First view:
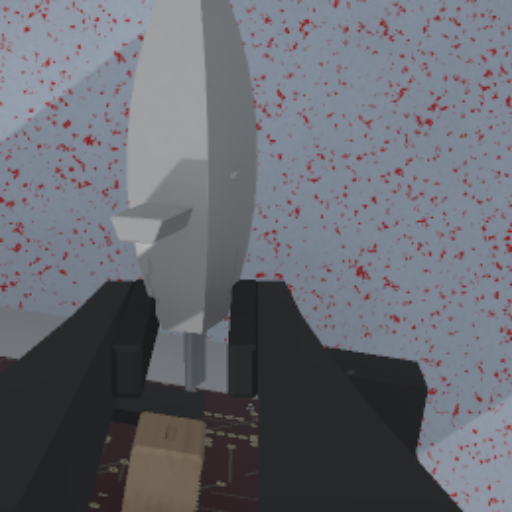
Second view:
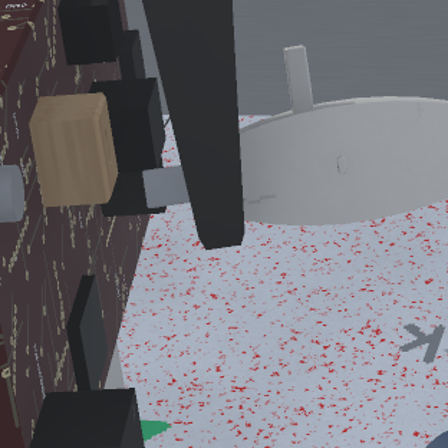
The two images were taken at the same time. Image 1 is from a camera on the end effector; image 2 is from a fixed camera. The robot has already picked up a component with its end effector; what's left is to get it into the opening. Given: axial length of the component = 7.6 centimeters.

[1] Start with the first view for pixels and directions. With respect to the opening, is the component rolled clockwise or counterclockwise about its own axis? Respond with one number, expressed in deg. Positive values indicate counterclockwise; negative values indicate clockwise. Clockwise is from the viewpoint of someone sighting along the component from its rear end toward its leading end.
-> -21
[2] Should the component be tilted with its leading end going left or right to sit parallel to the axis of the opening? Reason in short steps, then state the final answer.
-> Leading end at [195, 384]
30 mm back along its center line: [193, 60]
If it were straight, that would be at [249, 65]
The difference has a component of 56.1 px left
At about 11.18 px/mm, that's 56.1 / 11.18 = 5.0 mm
Its rear end leans asin(5.0 / 30) = 10° that way, so its leading end points right
Answer: Left
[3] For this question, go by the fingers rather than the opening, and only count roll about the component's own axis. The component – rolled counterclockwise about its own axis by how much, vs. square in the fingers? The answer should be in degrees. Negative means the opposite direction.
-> -21
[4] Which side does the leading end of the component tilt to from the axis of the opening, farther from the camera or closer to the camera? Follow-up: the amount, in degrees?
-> 0 degrees
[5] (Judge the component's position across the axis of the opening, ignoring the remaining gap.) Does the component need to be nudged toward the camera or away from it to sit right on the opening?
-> Toward it
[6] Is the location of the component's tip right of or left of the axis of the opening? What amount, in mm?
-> 1.5 mm right
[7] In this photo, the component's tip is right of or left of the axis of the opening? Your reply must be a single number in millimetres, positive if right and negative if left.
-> 1.5
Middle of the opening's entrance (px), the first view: [171, 432]
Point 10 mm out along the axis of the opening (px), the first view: [189, 325]
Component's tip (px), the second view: [145, 189]
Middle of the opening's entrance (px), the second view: [108, 147]
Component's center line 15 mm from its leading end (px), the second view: [291, 168]
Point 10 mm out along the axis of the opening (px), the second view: [206, 140]
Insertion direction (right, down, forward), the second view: [-0.99, 0.06, 0.11]
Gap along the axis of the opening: 3.4 mm
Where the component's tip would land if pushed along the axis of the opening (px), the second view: [112, 191]
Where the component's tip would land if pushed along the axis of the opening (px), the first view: [189, 419]
